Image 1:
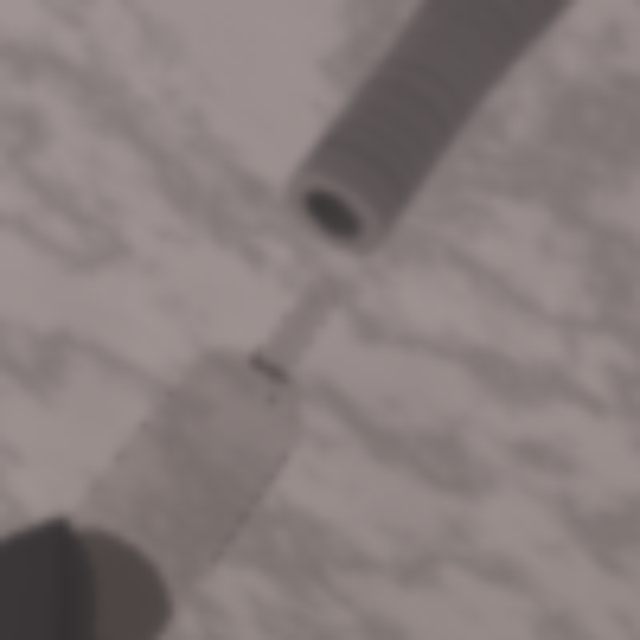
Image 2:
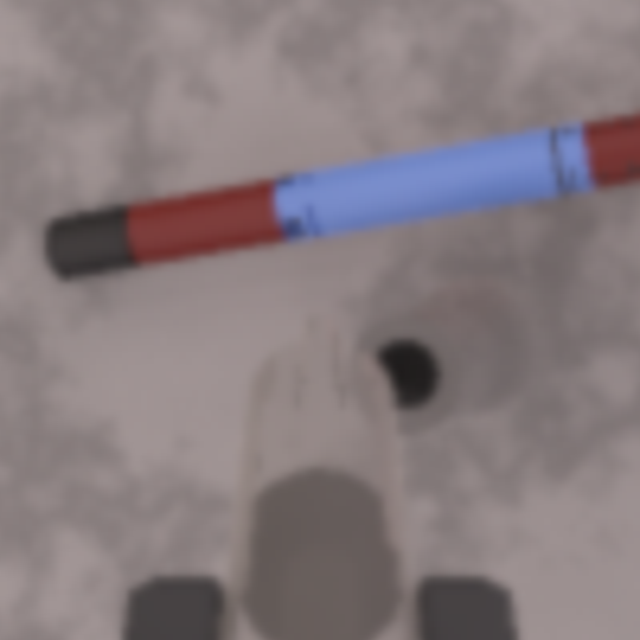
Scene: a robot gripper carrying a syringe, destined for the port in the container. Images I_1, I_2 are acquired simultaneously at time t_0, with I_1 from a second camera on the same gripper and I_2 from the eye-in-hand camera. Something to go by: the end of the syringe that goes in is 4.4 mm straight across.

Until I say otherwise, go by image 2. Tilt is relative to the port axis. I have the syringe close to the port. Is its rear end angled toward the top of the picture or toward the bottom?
Bottom
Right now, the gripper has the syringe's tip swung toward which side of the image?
Left
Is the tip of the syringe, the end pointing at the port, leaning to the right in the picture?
No
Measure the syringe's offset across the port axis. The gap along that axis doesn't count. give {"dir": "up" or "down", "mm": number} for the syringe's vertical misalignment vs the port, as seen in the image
{"dir": "up", "mm": 4}
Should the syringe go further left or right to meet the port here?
right
